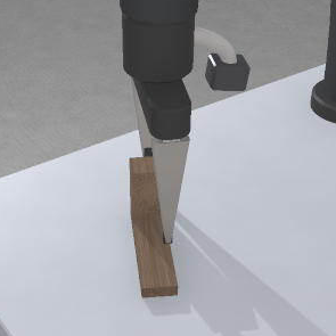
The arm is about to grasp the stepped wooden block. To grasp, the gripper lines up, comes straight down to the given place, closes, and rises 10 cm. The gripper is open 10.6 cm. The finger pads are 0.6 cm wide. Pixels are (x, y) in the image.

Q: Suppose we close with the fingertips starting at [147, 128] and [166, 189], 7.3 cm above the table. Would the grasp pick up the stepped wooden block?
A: No.
